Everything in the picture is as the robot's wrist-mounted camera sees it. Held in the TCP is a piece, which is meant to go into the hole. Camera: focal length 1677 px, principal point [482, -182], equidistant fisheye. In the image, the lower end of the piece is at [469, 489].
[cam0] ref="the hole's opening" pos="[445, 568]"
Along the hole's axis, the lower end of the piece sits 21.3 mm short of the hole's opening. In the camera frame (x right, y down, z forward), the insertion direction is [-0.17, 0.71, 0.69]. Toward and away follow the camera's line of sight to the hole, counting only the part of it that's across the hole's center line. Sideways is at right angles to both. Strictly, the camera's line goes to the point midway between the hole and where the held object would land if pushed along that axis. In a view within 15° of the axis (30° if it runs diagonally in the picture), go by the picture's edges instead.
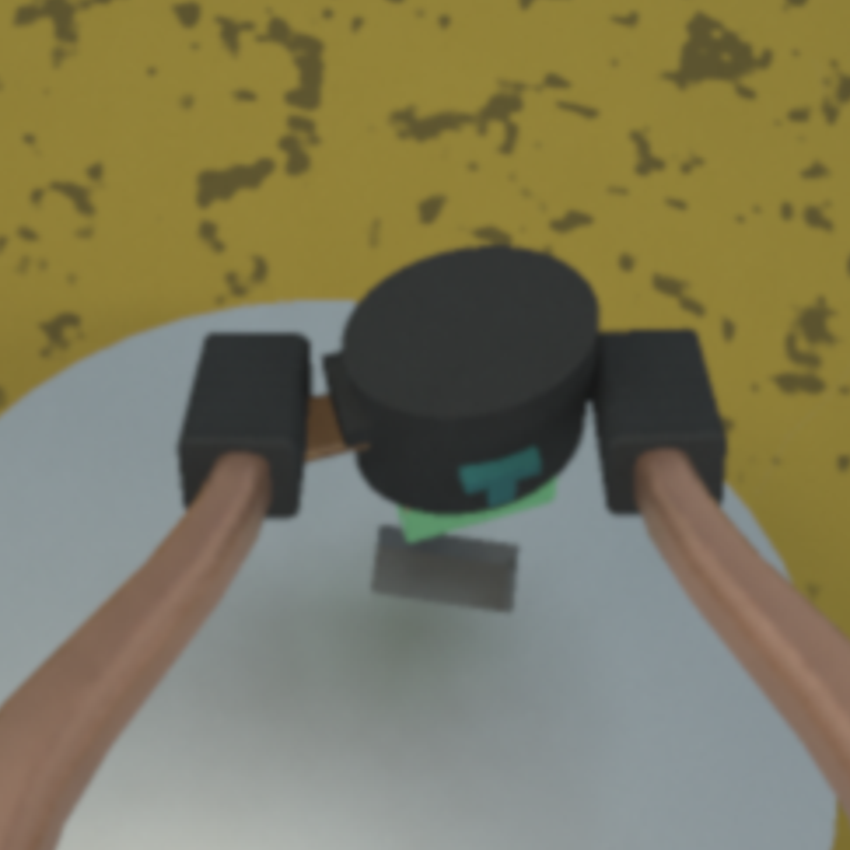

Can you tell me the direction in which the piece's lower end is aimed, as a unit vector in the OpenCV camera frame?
[-0.01, 0.72, 0.69]

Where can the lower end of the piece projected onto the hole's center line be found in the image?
[473, 507]

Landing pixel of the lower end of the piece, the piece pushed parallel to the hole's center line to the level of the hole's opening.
[442, 552]

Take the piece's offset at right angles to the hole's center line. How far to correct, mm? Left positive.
-1.2 mm

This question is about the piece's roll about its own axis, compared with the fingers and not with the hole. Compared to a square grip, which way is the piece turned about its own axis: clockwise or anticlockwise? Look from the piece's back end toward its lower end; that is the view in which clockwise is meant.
Anticlockwise

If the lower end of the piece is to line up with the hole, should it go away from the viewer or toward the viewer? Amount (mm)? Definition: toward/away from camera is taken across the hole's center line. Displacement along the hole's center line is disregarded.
2.0 mm toward

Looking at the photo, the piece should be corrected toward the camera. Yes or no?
Yes

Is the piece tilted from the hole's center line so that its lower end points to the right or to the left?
Right

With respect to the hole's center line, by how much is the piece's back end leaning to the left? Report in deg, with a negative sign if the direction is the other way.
+9

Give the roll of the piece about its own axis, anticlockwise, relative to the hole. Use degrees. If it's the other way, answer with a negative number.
+23

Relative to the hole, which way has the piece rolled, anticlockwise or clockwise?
Anticlockwise
